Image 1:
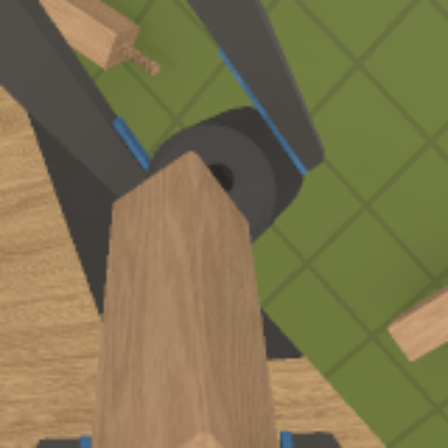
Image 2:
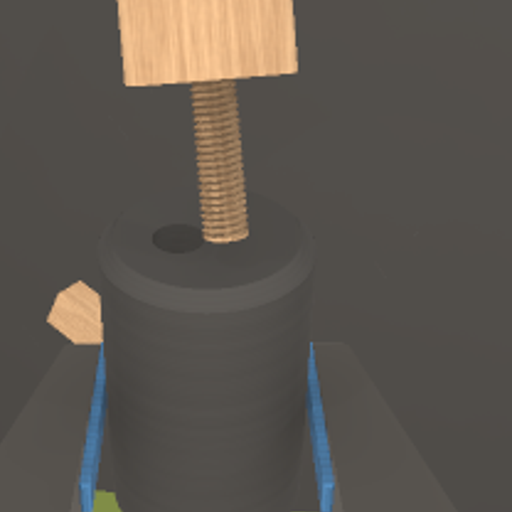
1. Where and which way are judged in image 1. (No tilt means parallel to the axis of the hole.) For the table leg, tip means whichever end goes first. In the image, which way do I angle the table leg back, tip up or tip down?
Tip down
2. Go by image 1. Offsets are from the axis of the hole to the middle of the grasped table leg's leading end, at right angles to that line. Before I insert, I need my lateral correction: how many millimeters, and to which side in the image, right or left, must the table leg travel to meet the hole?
8 mm, right
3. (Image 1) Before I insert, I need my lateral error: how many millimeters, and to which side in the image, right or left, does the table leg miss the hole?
8 mm, left
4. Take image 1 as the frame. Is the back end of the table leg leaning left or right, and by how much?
Right, 14°
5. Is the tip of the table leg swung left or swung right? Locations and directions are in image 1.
It's swung left.
